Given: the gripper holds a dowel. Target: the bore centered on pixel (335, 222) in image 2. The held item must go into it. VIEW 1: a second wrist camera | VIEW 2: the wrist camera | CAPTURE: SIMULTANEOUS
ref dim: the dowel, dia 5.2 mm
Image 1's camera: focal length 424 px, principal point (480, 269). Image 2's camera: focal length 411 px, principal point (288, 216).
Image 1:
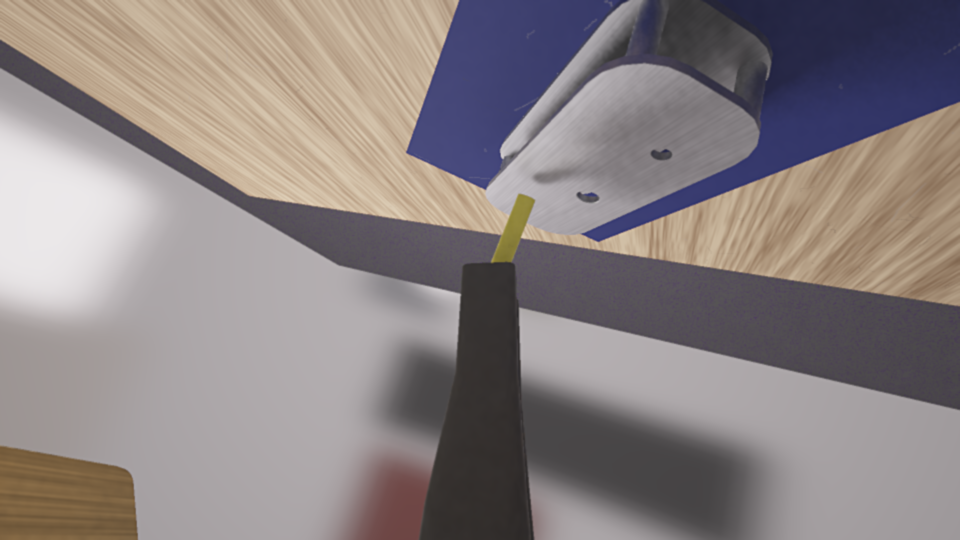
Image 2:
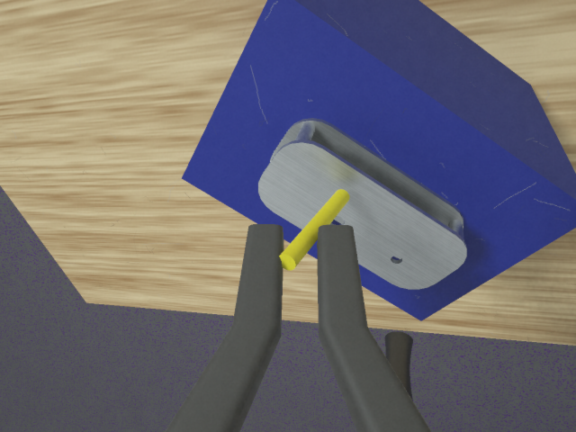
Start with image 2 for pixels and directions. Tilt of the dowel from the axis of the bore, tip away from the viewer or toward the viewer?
away

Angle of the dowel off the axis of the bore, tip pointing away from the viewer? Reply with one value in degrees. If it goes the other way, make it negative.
5

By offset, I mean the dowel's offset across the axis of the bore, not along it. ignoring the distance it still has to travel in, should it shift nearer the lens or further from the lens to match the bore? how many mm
further from the lens, 15.8 mm

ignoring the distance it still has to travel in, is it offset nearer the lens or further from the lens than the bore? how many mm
nearer the lens, 15.8 mm

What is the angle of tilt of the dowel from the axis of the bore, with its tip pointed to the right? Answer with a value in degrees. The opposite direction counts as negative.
15

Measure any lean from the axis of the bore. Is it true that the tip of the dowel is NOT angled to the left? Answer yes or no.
yes
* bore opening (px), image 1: (587, 197)
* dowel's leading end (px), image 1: (526, 197)
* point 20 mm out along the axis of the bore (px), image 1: (568, 264)
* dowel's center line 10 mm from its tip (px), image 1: (513, 231)
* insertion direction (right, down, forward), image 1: [0.31, -0.91, 0.26]
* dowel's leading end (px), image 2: (342, 196)
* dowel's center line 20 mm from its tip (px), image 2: (317, 225)
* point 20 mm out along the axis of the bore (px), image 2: (326, 260)
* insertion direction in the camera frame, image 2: [0.24, -0.63, 0.74]
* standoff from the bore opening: 4.5 mm
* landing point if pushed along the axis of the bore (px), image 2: (344, 188)
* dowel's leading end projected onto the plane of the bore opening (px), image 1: (531, 183)
